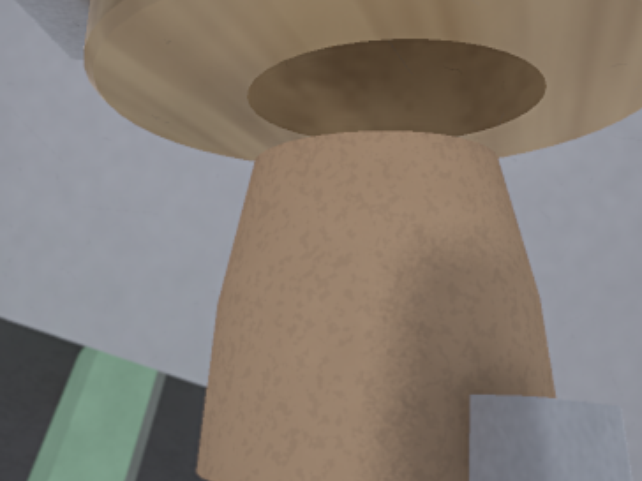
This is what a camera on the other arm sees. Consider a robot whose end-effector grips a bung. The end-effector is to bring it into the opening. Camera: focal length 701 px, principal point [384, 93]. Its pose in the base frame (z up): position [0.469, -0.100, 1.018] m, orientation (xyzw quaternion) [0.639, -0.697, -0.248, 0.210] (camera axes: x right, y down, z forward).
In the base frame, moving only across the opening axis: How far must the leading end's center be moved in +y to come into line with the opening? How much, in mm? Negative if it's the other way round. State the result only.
-2.5
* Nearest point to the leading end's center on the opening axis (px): [398, 163]
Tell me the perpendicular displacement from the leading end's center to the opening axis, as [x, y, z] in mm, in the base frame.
[0.4, -2.5, 0.3]
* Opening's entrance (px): [396, 101]
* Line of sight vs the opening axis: 70°
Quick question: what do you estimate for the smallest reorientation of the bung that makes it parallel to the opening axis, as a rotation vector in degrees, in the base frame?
[0, 0, 0]
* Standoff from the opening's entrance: 7.3 mm
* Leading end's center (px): [376, 166]
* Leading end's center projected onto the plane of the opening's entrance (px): [374, 103]
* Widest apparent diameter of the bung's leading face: 243 px
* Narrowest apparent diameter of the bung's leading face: 61 px
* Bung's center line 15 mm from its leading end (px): [379, 308]
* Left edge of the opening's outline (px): [250, 105]
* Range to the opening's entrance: 7.9 cm
